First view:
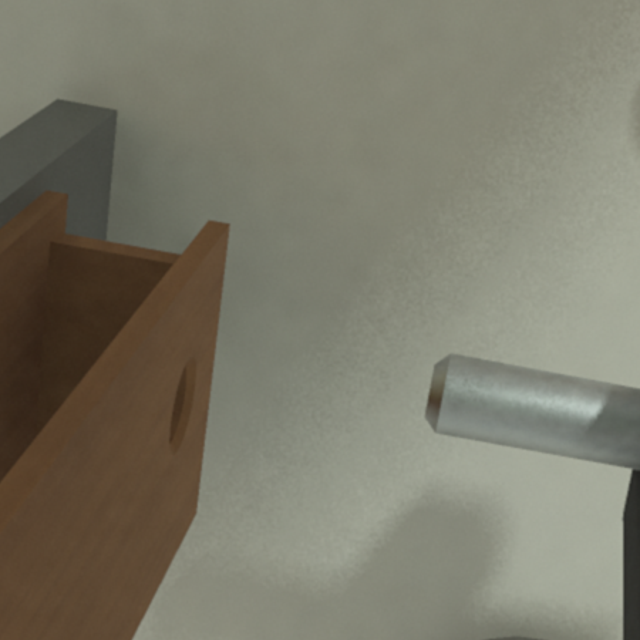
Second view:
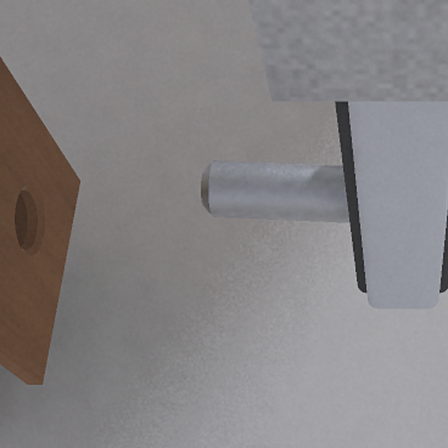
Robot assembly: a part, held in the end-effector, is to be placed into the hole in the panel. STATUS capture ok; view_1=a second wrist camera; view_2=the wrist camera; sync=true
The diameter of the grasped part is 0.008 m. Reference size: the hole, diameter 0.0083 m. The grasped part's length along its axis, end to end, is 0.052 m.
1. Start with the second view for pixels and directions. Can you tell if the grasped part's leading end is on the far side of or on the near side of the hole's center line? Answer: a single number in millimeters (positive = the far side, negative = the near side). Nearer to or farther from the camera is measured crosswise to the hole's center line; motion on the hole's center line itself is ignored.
3

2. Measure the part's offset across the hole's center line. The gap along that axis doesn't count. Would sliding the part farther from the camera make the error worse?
Yes

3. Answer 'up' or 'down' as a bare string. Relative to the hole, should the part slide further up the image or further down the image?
down
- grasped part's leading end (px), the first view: x=429, y=390
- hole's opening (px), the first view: x=183, y=405
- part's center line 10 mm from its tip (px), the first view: x=530, y=409
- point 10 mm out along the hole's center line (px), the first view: x=285, y=422
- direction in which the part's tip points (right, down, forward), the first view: [-0.98, -0.19, -0.11]
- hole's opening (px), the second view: x=30, y=220
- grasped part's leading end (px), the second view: x=204, y=188
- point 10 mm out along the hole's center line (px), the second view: x=103, y=221
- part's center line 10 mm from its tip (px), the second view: x=275, y=191
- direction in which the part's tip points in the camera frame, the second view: [-1.00, -0.04, -0.02]
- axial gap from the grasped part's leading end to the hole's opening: 23 mm
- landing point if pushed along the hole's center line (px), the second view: x=39, y=185
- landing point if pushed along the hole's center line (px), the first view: x=190, y=348

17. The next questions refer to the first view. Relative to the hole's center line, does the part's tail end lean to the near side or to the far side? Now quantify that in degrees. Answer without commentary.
1° to the far side
